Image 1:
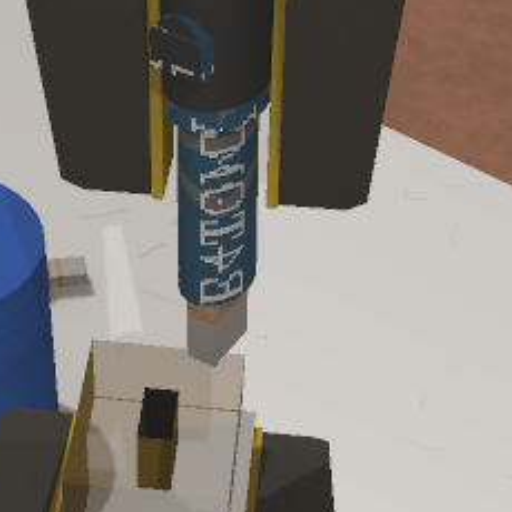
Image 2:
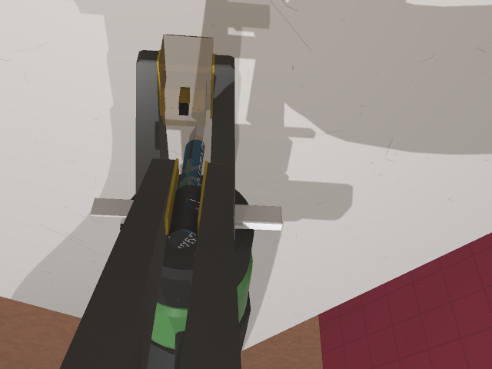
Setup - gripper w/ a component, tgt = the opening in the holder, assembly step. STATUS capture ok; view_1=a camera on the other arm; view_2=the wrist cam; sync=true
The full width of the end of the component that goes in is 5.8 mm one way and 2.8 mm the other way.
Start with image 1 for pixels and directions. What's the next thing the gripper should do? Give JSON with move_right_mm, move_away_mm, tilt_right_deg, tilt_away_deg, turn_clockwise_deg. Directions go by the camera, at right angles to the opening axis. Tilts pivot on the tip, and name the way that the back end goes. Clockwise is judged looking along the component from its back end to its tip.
{"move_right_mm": -5.4, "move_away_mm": 0.1, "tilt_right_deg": 2, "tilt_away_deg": -4, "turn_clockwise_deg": -26}
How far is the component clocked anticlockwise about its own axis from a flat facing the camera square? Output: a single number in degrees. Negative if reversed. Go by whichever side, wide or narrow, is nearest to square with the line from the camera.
-31
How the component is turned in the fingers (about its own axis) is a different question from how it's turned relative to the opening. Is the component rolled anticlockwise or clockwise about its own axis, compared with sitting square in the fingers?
clockwise
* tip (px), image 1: (217, 344)
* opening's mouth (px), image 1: (157, 413)
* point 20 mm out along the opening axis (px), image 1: (157, 261)
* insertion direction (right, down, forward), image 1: [-0.11, 0.61, 0.78]
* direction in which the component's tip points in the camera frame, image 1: [-0.08, 0.66, 0.74]
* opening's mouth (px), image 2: (183, 109)
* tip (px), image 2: (197, 130)
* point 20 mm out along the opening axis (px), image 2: (178, 153)
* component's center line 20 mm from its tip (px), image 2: (191, 175)
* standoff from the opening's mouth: 10.1 mm
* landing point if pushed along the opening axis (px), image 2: (198, 109)
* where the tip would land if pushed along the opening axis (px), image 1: (214, 416)
